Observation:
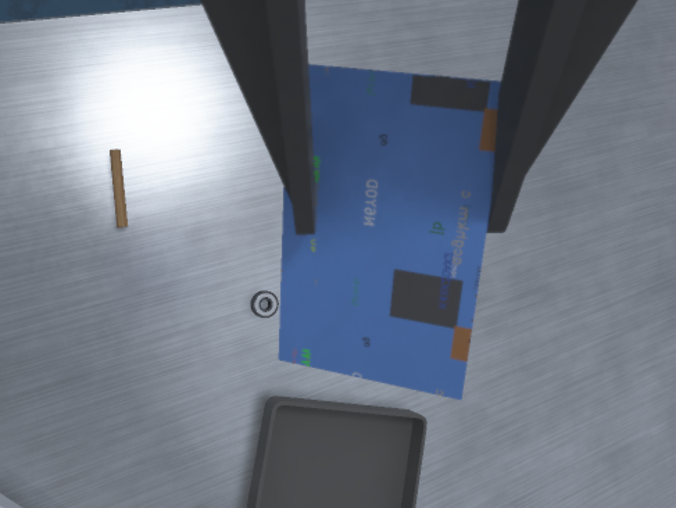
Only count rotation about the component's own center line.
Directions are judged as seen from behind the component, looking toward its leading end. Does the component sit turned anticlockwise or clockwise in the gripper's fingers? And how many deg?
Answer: clockwise, 17°
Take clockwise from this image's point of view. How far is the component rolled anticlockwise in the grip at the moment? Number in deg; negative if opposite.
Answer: -17
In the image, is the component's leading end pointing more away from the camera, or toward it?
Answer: away
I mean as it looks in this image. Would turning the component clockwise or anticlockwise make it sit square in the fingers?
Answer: anticlockwise
